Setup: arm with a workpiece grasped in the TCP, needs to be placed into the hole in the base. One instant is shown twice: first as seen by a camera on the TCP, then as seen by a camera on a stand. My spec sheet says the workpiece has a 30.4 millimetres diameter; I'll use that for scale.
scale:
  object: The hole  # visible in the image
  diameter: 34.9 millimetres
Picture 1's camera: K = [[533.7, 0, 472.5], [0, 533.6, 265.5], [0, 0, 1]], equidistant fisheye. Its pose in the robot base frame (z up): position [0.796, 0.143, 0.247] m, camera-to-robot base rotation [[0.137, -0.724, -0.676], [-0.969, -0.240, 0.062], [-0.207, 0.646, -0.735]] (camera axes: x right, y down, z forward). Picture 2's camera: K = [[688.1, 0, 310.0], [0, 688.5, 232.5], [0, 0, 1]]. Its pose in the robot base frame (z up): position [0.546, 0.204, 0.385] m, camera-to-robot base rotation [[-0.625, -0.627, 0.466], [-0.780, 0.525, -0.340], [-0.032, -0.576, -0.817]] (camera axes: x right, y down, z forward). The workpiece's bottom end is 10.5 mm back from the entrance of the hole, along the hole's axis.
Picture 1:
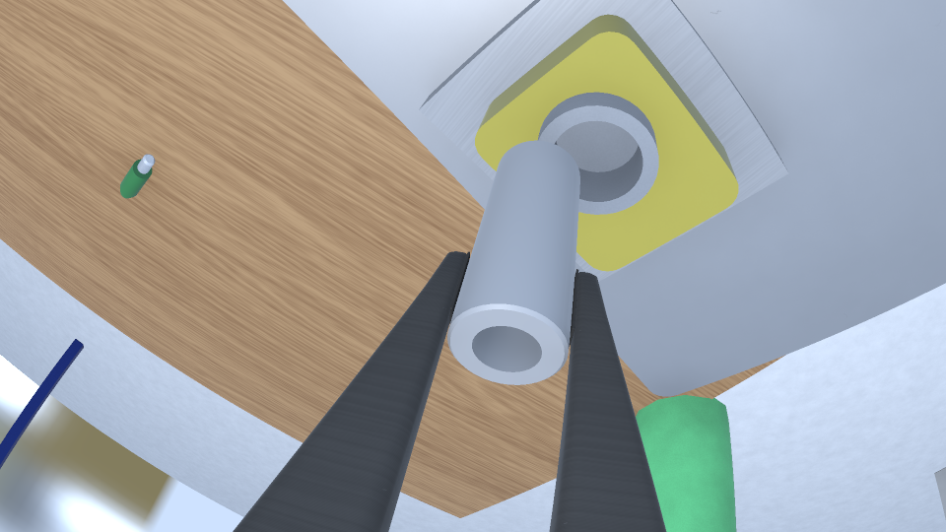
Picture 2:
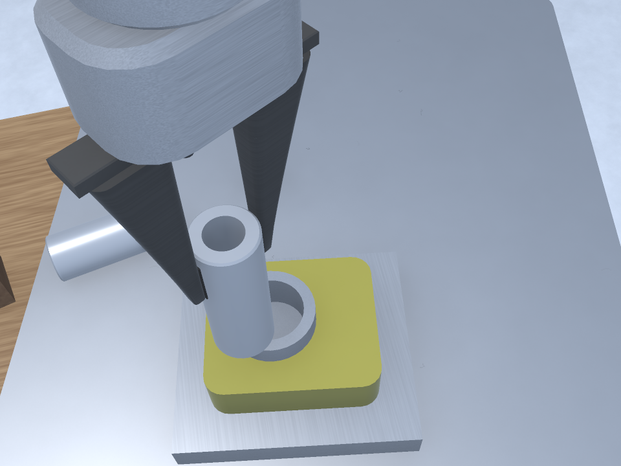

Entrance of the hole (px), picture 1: [596, 163]
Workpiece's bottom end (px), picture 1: [538, 177]
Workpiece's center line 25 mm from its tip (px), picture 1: [531, 217]
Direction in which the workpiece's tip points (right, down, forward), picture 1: [0.19, -0.65, 0.74]
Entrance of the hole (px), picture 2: [270, 309]
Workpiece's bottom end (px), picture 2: [243, 330]
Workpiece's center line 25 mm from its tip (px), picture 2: [238, 304]
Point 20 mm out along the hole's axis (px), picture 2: [267, 289]
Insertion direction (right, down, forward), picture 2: [0.03, 0.58, 0.82]
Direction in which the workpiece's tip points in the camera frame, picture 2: [0.02, 0.59, 0.81]
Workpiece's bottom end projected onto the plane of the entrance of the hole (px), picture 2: [245, 339]
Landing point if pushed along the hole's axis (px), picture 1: [541, 163]

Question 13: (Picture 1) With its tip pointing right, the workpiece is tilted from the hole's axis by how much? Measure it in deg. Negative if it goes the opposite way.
-1

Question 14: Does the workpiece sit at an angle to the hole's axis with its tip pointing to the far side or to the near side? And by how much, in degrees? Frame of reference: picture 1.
0°

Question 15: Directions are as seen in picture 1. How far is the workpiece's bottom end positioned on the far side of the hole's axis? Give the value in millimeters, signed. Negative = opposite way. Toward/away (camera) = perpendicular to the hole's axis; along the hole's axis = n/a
3.3

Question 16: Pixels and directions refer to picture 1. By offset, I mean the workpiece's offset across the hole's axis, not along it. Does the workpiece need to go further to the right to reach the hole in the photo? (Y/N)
Y

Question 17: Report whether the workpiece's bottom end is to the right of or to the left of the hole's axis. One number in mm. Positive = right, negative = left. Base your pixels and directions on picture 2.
-15.3

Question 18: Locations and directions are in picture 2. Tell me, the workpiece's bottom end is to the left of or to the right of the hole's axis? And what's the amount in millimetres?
15.3 mm left

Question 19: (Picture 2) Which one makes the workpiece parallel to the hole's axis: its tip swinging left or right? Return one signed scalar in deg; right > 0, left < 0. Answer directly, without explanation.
1
